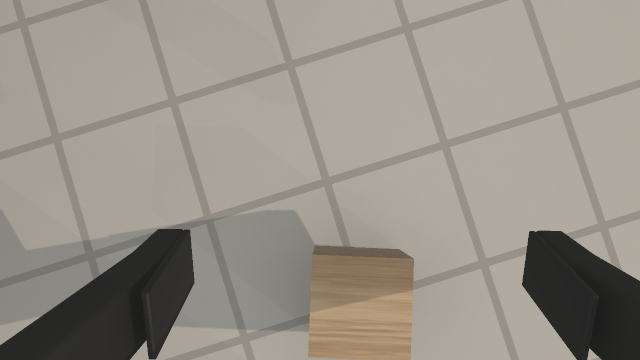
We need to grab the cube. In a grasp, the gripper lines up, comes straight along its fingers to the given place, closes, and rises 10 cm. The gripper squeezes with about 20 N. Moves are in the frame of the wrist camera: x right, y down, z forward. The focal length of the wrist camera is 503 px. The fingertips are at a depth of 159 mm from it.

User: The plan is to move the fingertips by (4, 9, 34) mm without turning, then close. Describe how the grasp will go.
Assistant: It's held firmly, and lifts cleanly.

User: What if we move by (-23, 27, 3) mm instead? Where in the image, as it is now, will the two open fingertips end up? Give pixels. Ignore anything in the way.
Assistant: (124, 339) and (450, 341)
